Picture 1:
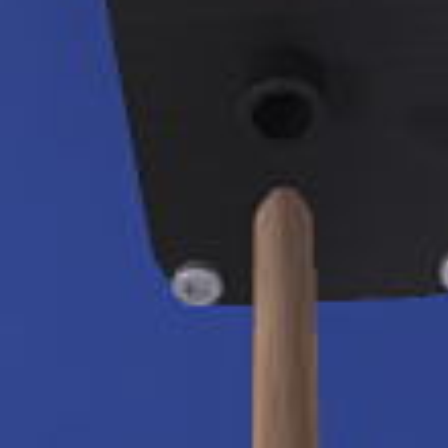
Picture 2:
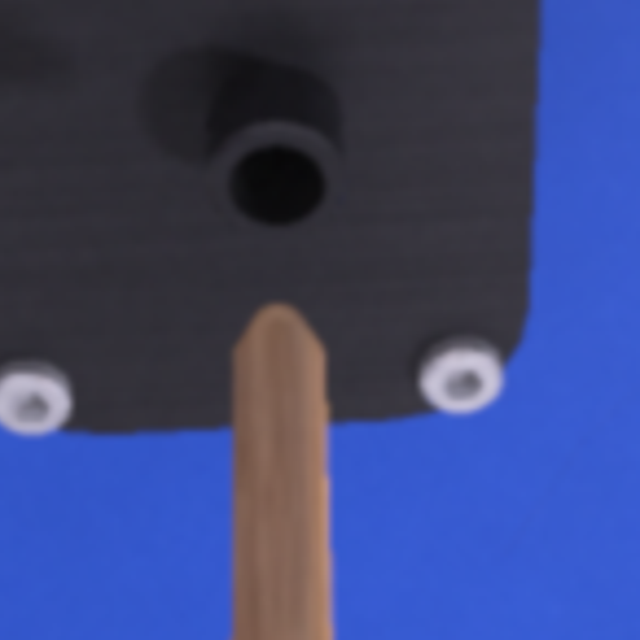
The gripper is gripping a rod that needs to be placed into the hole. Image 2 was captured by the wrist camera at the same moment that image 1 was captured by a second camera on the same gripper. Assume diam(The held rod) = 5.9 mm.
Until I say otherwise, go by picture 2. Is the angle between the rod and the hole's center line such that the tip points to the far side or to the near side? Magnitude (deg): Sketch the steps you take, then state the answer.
If it were straight, the rod would be seen about 41° from end-on
It's seen about 41° from end-on
Its back end leans 41 - 41 = 0°
=> 0 degrees
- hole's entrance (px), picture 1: [283, 117]
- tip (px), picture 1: [283, 198]
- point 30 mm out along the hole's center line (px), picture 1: [284, 299]
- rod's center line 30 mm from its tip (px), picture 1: [285, 414]
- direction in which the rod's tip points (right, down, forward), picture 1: [-0.02, -0.81, 0.58]
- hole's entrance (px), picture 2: [277, 186]
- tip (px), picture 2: [278, 323]
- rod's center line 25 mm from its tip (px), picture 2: [281, 604]
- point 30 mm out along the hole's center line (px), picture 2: [280, 490]
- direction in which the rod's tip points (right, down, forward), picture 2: [-0.02, -0.81, 0.58]
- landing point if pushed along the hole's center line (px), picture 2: [276, 185]
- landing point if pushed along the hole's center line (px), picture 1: [283, 117]
